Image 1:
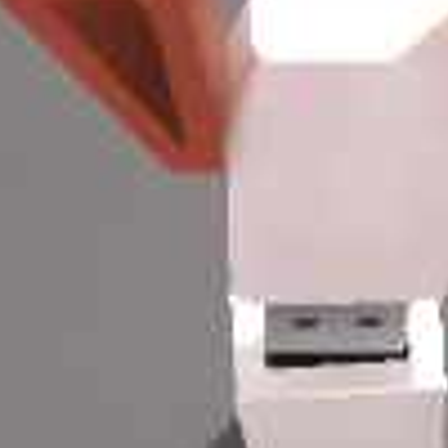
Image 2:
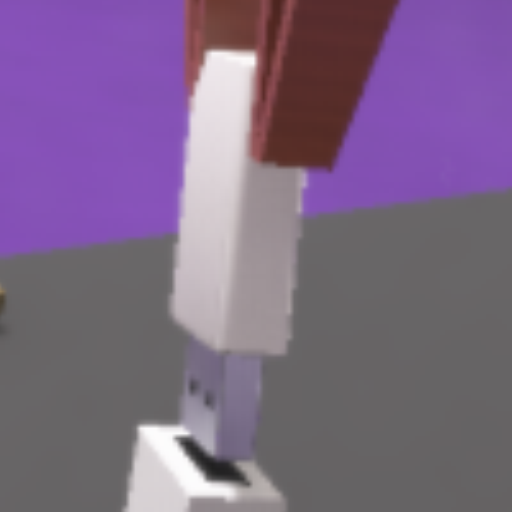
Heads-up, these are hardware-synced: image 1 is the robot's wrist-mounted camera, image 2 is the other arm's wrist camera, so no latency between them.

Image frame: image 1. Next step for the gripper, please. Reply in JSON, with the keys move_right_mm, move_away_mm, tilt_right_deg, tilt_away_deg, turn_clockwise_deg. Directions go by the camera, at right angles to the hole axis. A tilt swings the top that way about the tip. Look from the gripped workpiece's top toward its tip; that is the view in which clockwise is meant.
{"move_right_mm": 0.3, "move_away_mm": 0.1, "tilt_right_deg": -6, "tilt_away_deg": -1, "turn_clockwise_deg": -1}
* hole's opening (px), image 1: (336, 337)
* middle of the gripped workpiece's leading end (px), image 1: (332, 329)
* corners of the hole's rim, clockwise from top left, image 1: (262, 315), (407, 305), (411, 360), (265, 369)
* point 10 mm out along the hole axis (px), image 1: (331, 286)
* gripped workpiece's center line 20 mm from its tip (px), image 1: (345, 209)
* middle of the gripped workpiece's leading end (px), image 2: (215, 444)
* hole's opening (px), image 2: (210, 460)
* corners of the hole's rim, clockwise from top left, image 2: (170, 435), (214, 438), (253, 486), (207, 482)
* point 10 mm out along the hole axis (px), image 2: (225, 374)
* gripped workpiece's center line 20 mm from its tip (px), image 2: (233, 265)
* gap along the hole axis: 0.2 cm
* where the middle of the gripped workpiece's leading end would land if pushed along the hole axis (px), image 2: (212, 461)
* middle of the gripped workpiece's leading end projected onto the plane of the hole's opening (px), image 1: (333, 339)
